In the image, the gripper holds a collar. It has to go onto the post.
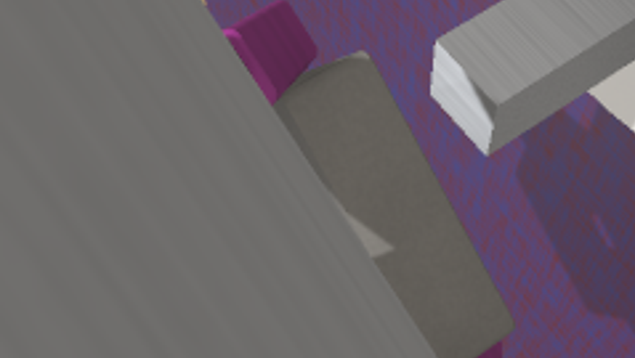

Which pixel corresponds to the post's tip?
(461, 99)
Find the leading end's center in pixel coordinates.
(388, 193)
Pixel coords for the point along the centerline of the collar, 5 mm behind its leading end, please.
(360, 211)
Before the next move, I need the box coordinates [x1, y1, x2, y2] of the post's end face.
[430, 39, 497, 156]
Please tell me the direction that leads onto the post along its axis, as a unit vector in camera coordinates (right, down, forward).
[0.79, -0.51, 0.33]
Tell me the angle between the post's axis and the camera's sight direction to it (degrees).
66.5
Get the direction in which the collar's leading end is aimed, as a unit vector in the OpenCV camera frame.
[0.80, -0.50, 0.34]
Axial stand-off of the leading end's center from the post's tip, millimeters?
19 mm
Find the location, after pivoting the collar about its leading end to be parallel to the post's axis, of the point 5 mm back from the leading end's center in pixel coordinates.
(360, 211)
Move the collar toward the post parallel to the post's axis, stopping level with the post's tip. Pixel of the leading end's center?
(492, 126)
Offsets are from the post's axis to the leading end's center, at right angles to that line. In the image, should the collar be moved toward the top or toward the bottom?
Top
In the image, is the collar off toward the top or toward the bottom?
Bottom
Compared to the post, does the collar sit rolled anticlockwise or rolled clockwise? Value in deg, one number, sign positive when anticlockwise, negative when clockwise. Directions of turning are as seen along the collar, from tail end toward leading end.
-33.6
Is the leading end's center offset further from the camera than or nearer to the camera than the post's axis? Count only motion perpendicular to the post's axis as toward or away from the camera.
Nearer
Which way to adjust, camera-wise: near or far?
Far.
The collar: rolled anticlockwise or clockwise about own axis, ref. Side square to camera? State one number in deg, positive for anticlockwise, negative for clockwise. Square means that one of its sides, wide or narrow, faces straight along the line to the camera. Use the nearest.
-10.7
